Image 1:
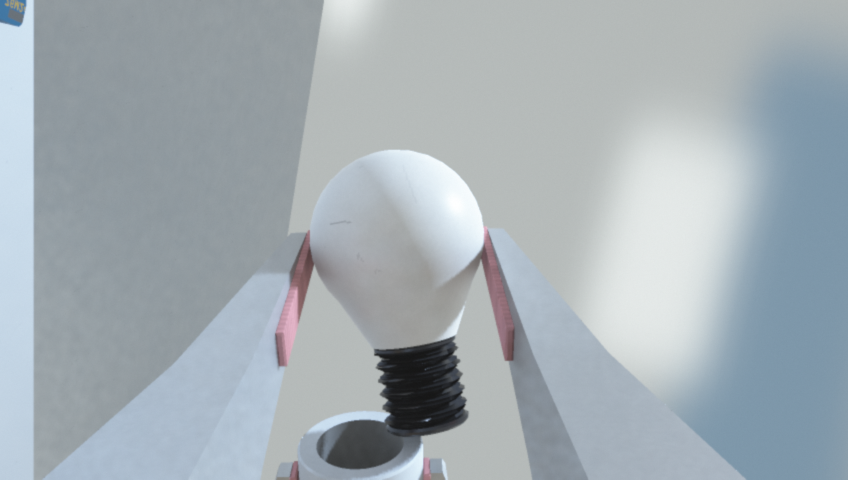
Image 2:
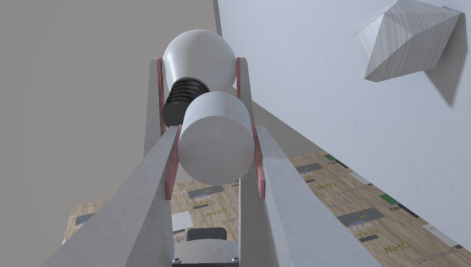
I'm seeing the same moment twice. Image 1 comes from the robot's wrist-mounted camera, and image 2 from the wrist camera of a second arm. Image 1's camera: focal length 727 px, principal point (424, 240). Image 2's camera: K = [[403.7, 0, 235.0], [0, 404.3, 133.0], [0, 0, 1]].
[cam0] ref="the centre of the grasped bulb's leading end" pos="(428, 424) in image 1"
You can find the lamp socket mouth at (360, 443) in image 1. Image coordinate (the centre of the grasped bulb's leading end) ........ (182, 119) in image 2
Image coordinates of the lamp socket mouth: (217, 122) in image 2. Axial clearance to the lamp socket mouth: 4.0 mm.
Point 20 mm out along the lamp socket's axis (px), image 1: (356, 351)
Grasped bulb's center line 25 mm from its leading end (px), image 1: (407, 299)
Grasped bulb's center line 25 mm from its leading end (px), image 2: (194, 83)
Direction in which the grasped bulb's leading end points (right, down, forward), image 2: [-0.11, 0.65, -0.75]
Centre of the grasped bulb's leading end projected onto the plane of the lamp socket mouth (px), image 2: (181, 123)
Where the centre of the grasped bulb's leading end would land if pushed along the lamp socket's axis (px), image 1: (428, 441)
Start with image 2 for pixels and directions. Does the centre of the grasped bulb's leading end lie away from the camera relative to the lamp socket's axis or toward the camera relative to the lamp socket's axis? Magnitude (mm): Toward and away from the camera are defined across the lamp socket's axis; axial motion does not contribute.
2.3 mm away
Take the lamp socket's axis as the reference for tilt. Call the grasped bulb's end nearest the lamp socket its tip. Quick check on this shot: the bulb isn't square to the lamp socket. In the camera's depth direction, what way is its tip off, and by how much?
Away from the camera, 18°
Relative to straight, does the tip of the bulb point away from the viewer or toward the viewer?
away
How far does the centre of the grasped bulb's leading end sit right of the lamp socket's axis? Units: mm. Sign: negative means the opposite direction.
-13.3
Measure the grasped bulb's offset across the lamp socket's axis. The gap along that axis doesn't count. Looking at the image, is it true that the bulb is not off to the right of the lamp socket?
Yes
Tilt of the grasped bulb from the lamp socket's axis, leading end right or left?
Left
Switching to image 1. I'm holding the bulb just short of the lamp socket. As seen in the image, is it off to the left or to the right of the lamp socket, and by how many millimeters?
To the right, 13.5 mm
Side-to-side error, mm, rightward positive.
13.5 mm
